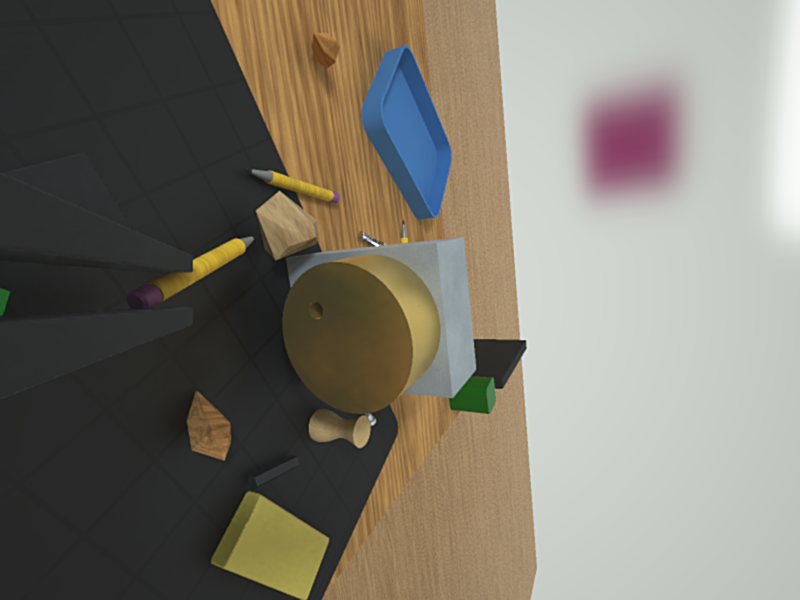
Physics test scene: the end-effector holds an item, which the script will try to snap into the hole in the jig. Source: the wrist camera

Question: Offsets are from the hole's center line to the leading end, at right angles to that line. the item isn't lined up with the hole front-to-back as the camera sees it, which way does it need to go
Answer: forward, toward the camera
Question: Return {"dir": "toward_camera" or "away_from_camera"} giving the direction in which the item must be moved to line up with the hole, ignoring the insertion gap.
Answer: {"dir": "toward_camera"}
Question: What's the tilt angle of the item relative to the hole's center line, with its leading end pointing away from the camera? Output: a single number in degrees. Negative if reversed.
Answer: 16
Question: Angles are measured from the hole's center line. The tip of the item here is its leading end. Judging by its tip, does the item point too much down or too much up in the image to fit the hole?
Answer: up
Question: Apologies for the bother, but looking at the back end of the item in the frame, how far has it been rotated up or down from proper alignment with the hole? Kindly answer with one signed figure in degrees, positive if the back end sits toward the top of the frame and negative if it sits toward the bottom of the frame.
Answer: -15°
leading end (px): [255, 236]
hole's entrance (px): [315, 310]
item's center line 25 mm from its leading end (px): [231, 249]
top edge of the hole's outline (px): [313, 301]
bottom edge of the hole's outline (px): [317, 319]
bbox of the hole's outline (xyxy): [308, 301, 323, 319]
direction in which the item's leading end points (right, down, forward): [0.14, -0.39, 0.91]
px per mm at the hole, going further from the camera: 1.4
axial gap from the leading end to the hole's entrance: 6.4 mm
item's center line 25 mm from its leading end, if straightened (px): [216, 239]
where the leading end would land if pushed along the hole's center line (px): [264, 235]
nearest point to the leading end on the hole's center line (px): [307, 312]
